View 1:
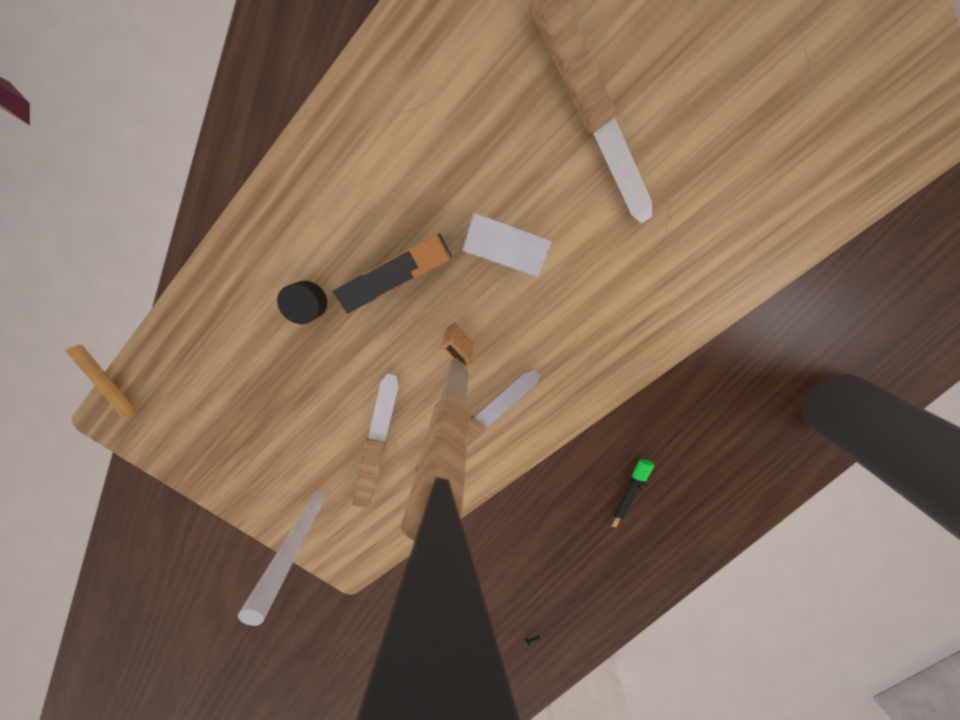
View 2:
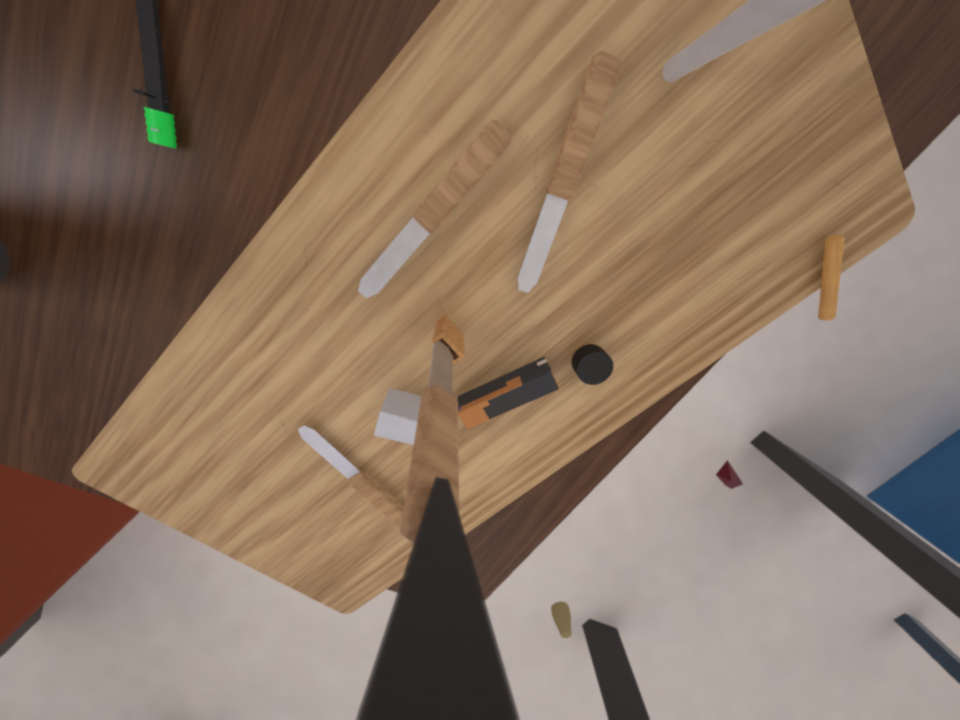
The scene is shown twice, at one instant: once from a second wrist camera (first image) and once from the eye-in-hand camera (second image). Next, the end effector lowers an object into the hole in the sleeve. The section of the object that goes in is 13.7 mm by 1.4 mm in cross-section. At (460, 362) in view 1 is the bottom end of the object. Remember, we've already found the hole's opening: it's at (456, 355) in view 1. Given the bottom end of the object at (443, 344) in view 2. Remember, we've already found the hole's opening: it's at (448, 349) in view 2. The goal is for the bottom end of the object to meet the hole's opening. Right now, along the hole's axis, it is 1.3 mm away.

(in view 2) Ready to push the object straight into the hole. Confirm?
Not yet. Twist the object 7.3° clockwise, as seen from its rear end. Shift the object 3.1 mm to the right and 3.3 mm further from the camera. Then push it straight in.
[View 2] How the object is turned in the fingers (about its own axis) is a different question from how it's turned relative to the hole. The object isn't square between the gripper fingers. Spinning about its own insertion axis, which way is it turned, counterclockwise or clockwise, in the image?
clockwise
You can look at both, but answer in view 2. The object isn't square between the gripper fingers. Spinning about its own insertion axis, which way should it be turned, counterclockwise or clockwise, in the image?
counterclockwise
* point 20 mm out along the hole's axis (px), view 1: (454, 368)
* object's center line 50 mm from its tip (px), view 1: (454, 399)
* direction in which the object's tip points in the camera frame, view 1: [0.01, -0.35, 0.93]
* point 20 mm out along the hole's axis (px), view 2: (446, 363)
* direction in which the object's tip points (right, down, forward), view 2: [-0.07, -0.44, 0.90]
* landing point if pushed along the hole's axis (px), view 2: (443, 343)
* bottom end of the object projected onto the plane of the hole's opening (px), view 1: (460, 361)
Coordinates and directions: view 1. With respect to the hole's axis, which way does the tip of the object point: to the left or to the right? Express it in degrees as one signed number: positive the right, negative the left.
1.5
